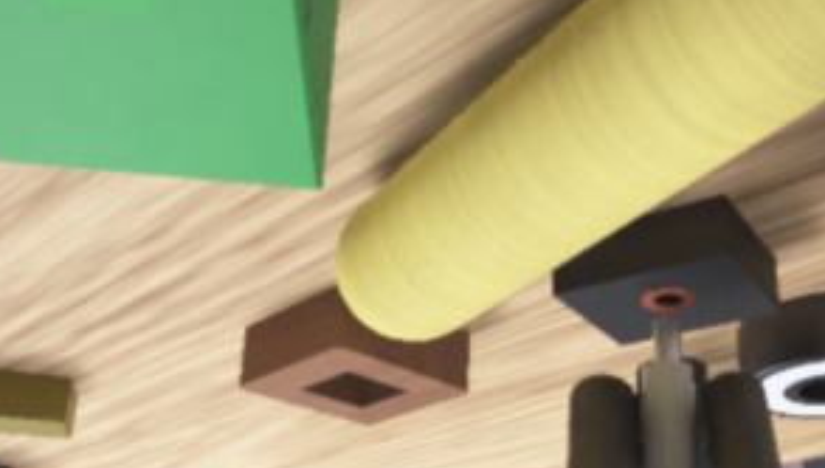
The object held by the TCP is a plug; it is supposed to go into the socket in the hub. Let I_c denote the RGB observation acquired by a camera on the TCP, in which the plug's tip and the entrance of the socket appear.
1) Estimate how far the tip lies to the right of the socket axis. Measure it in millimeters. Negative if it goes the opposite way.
0
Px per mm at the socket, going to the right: 5.1
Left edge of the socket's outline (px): (652, 300)
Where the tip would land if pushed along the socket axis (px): (666, 309)
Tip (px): (666, 317)
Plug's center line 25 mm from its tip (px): (668, 437)
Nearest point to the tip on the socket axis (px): (668, 308)
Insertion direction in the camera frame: [-0.02, -0.94, 0.33]

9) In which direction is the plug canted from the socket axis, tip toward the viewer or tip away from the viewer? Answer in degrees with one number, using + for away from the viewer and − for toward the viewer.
0
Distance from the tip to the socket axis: 4 mm
